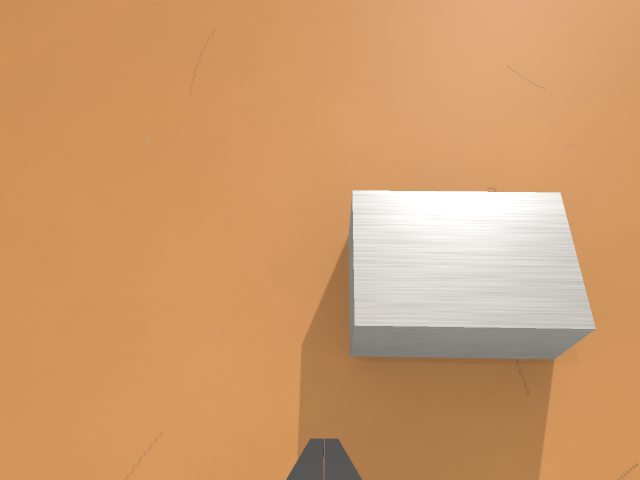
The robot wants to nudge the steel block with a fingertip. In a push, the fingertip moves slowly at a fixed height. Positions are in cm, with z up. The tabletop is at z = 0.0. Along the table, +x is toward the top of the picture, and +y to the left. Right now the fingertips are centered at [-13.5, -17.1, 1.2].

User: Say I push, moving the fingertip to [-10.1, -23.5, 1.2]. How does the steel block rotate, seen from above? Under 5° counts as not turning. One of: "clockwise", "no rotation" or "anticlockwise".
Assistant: anticlockwise
